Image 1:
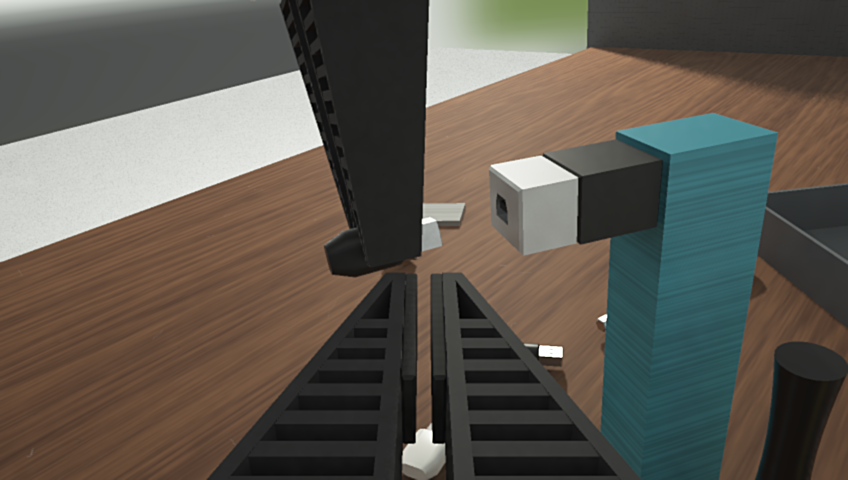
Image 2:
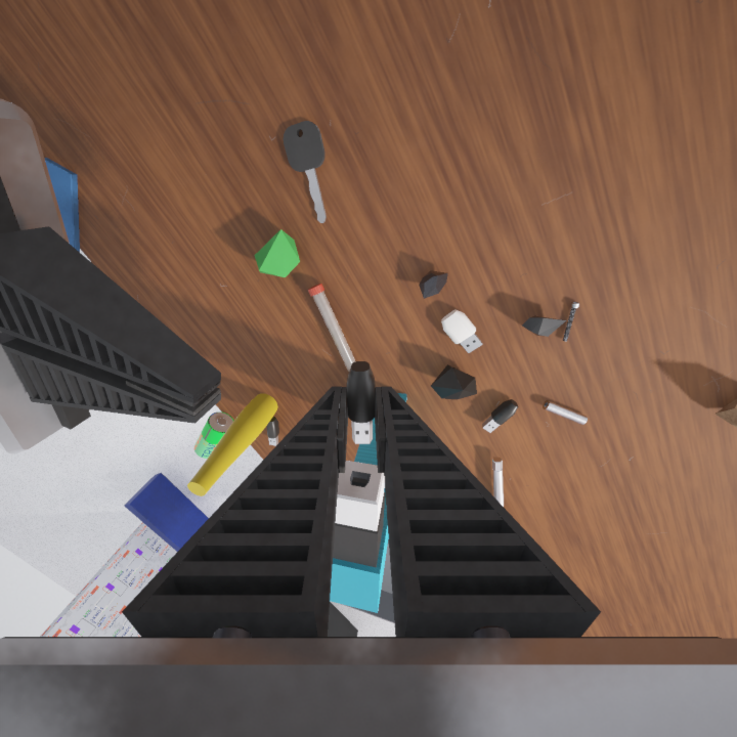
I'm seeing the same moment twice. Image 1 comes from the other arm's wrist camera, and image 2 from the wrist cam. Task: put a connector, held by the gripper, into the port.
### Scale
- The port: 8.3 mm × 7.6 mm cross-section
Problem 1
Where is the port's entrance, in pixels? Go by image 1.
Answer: (501, 208)

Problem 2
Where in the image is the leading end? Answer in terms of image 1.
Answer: (436, 230)

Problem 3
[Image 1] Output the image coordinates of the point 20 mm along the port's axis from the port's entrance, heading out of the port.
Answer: (437, 221)

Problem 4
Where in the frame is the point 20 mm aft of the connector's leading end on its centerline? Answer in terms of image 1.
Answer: (369, 248)

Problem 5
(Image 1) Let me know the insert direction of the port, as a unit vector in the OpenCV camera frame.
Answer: [0.95, -0.21, 0.23]

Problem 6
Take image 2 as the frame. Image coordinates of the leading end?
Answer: (362, 438)

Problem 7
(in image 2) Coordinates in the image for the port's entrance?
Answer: (359, 479)

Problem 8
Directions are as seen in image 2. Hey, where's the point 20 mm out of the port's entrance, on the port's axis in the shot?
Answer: (359, 443)

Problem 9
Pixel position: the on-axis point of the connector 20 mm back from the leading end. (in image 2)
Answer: (361, 395)

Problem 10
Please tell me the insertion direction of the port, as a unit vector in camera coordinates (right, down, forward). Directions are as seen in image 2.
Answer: [0.00, 0.87, 0.50]

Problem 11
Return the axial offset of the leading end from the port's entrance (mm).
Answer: 20.3 mm

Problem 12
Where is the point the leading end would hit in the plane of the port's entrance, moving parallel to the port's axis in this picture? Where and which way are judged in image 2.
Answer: (362, 473)

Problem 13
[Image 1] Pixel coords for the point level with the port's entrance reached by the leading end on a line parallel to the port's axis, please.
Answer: (501, 216)

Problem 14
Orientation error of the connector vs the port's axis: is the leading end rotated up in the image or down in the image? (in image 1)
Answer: Up

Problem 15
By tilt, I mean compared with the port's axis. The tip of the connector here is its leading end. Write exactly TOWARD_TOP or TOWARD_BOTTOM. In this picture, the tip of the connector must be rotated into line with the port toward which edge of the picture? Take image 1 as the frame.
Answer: TOWARD_BOTTOM

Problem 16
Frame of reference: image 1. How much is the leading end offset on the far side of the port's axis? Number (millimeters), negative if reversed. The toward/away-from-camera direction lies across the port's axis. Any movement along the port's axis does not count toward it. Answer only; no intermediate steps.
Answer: 1.8

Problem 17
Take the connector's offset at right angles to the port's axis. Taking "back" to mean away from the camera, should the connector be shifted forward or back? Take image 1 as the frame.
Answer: forward

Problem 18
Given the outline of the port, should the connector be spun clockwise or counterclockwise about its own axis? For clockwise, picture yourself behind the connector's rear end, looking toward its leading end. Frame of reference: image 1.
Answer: Clockwise

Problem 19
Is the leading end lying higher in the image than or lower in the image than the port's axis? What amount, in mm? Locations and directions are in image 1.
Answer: Lower, 2.5 mm

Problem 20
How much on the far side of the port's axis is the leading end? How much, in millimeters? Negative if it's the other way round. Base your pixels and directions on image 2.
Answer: 2.8
